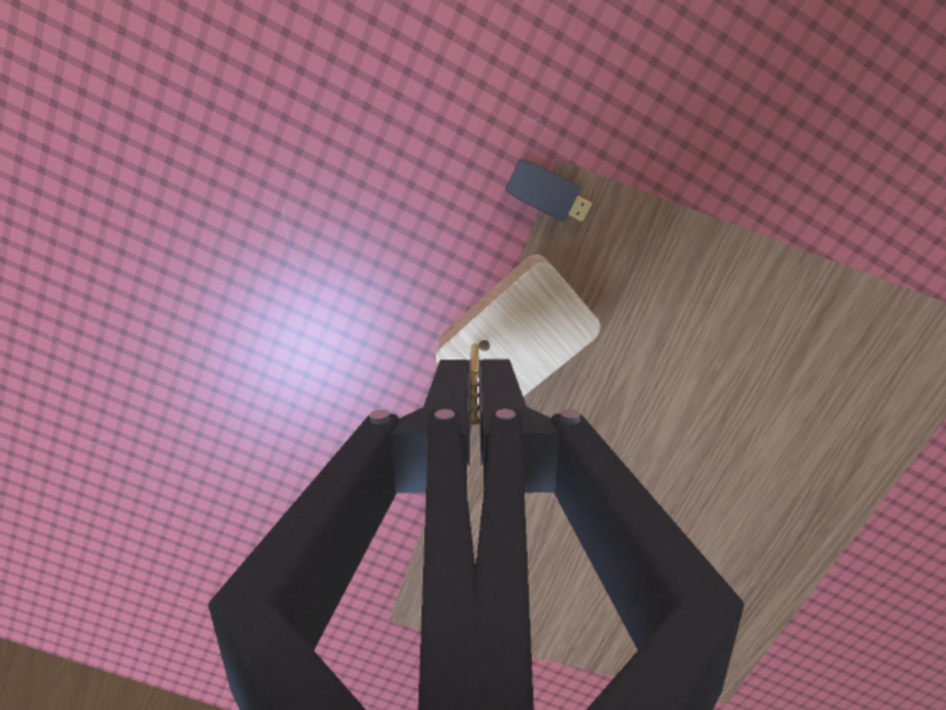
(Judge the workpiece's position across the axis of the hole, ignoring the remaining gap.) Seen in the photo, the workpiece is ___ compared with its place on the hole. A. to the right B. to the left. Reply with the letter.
B
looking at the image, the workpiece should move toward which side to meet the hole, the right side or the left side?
the right side
